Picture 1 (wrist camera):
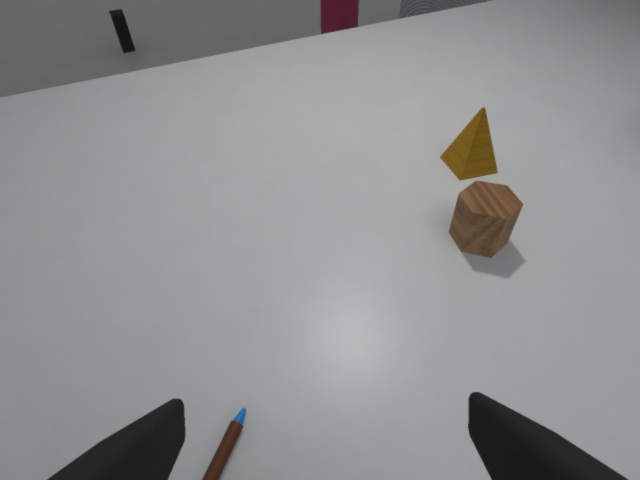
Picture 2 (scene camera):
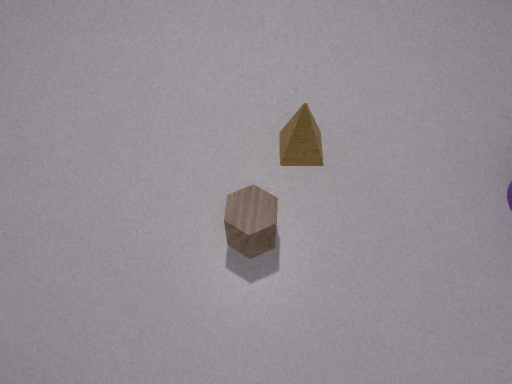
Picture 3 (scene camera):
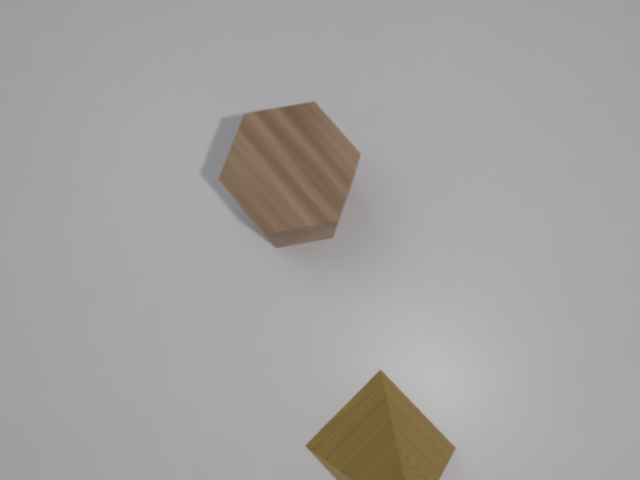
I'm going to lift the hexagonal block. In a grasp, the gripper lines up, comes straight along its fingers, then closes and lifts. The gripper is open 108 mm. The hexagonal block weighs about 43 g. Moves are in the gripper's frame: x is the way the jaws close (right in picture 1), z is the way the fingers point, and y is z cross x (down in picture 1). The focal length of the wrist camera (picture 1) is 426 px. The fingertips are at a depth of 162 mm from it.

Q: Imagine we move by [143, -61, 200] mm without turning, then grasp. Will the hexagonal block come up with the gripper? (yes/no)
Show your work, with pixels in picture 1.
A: Open fingertips: [428, 224] and [558, 221]
Their height above the table: 22 mm
Way in: clear.
The fingers overlap it by 29 mm from their tips.
Width at the pads: 44 mm
Once gripped, the pads press on it about 5° from head-on.
Weight: about 43 g
Center of mass: [483, 218]
The pads can hold that.
Answer: yes

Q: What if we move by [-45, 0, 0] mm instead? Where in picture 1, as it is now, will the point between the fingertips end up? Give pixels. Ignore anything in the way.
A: [208, 419]

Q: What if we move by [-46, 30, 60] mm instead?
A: [239, 416]

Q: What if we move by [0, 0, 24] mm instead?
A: [325, 389]

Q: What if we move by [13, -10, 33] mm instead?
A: [353, 358]
